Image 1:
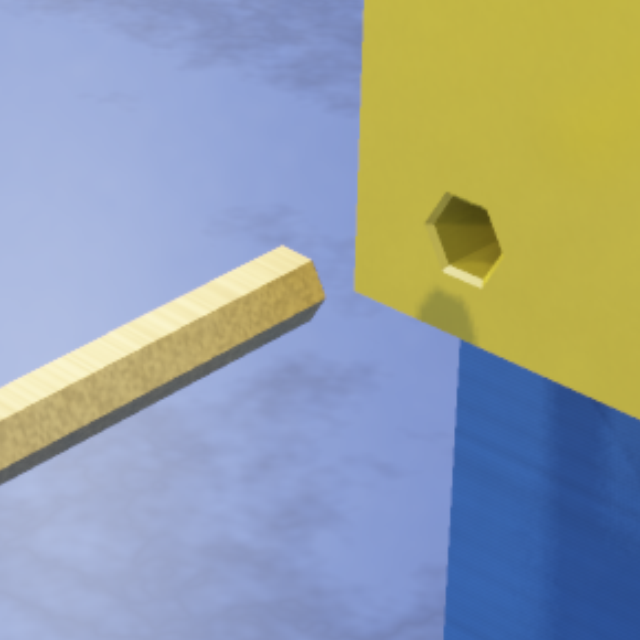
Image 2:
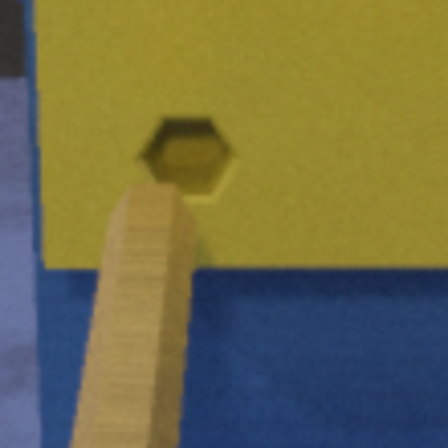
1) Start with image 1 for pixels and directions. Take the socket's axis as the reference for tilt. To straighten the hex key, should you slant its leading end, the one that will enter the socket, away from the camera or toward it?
away

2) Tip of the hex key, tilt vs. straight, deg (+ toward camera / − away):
2°

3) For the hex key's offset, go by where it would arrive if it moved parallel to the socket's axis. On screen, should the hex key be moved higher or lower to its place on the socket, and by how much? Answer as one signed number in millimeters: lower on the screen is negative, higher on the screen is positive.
-2.7 mm

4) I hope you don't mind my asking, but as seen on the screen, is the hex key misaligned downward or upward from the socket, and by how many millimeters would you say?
Upward, 2.7 mm

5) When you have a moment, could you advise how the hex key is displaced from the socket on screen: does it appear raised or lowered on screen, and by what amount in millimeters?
Raised, 2.7 mm
